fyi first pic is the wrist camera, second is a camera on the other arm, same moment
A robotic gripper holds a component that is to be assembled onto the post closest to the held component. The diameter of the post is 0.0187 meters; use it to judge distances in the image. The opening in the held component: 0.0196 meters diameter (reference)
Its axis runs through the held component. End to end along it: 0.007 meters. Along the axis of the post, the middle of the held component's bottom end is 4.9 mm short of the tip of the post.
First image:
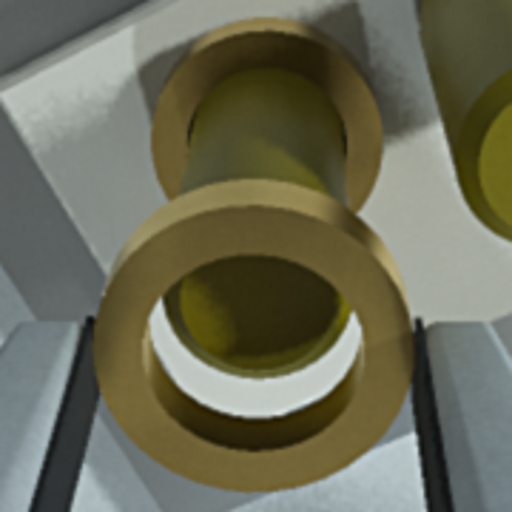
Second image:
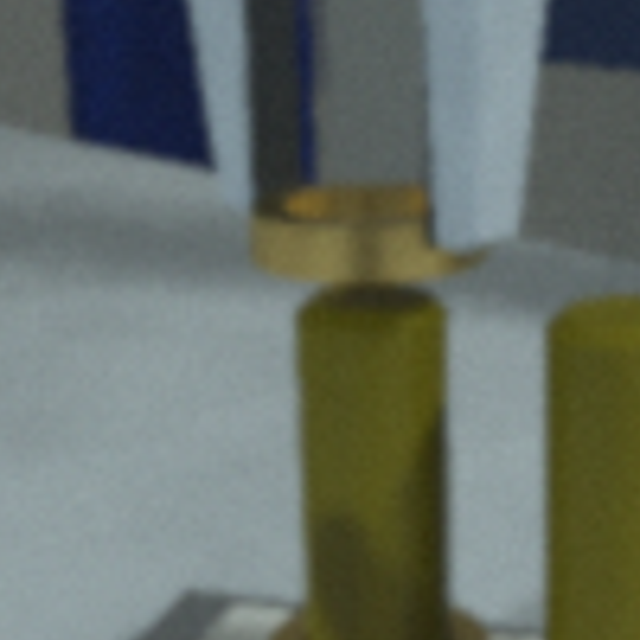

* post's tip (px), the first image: x=257, y=302
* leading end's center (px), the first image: x=255, y=324
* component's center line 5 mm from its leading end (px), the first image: x=254, y=348
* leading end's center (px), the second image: x=369, y=256
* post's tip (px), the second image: x=370, y=296
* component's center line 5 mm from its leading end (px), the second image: x=368, y=215
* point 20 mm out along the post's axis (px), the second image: x=366, y=131
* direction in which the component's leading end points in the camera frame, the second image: [0.02, 0.96, 0.27]
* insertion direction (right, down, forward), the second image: [0.02, 0.96, 0.27]
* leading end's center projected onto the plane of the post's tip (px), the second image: x=370, y=296
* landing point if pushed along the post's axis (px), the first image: x=257, y=302
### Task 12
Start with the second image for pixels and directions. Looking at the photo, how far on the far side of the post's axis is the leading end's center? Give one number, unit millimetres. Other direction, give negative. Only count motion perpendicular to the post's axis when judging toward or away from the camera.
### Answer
0.0
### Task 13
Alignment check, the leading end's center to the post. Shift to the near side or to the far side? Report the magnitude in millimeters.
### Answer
0.0 mm
